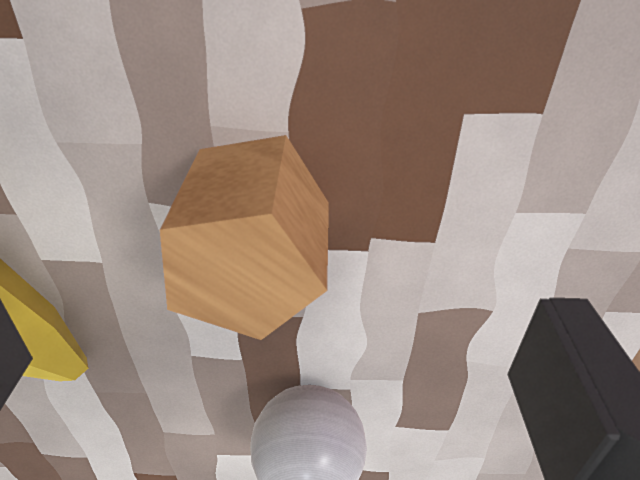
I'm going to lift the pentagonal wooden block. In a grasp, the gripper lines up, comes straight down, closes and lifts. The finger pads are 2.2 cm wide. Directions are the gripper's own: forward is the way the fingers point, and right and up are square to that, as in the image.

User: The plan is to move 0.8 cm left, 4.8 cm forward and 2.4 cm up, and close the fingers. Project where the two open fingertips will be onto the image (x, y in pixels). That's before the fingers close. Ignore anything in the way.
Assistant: [52, 106] and [456, 119]

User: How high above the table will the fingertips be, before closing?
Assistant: 0.7 cm

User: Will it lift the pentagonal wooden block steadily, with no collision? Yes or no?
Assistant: No

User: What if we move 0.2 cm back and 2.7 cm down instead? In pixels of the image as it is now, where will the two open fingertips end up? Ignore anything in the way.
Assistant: [52, 409] and [491, 424]
